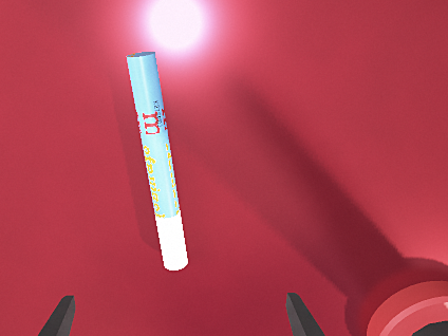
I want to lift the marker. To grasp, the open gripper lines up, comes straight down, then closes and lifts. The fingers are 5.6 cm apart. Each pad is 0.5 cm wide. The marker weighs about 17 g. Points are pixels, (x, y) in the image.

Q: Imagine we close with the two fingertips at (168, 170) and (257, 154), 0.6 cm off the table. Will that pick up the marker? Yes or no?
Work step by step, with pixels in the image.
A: Way in: a finger hits the marker at (164, 174).
Answer: No
